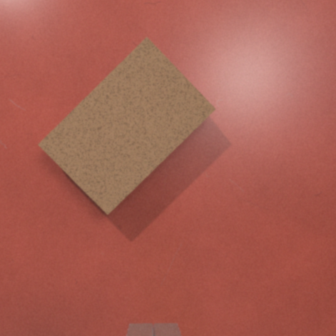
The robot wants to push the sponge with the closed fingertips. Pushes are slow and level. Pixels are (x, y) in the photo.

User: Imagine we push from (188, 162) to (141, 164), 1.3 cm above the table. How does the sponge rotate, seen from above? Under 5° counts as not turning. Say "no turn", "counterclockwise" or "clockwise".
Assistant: clockwise
